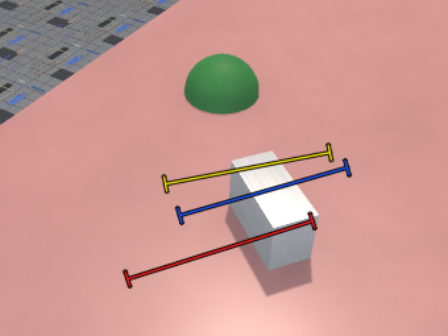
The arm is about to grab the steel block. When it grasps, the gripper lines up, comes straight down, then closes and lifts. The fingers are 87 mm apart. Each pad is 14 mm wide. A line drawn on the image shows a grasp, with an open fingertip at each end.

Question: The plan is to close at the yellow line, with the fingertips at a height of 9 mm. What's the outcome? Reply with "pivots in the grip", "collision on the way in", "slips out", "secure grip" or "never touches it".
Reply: never touches it
